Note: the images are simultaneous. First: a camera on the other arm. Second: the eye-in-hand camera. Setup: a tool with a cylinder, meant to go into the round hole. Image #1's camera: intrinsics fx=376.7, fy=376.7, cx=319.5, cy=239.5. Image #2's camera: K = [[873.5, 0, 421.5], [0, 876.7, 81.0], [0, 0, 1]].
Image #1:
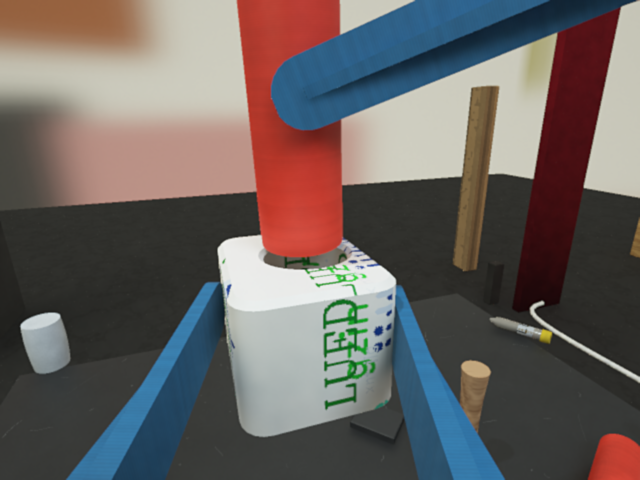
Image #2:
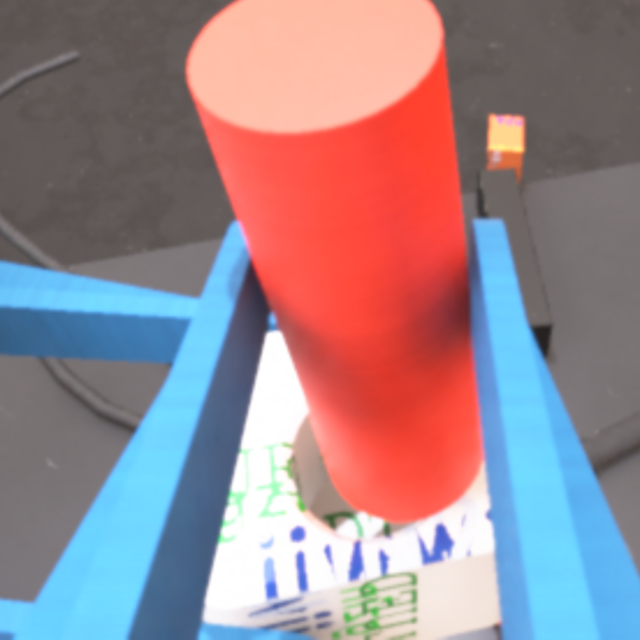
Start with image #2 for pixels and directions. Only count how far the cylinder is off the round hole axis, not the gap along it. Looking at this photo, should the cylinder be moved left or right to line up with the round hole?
It should be moved left.
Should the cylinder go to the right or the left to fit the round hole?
It should go to the left.
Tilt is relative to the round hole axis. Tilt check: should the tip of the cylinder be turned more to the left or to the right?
left
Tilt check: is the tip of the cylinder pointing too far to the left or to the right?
right
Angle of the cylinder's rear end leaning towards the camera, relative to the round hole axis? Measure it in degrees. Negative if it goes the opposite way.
-2
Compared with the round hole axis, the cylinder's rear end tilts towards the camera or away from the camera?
Away
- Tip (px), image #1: x=302, y=239
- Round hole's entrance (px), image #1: x=305, y=252
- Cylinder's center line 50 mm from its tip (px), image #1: x=293, y=79
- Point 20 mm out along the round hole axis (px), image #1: x=303, y=191
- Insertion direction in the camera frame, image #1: [0.02, 0.95, 0.30]
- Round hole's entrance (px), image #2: x=370, y=449
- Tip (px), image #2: x=406, y=439
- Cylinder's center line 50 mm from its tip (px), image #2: x=362, y=250
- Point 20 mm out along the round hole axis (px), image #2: x=366, y=389
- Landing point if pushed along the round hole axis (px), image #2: x=406, y=446
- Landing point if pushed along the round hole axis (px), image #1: x=302, y=246
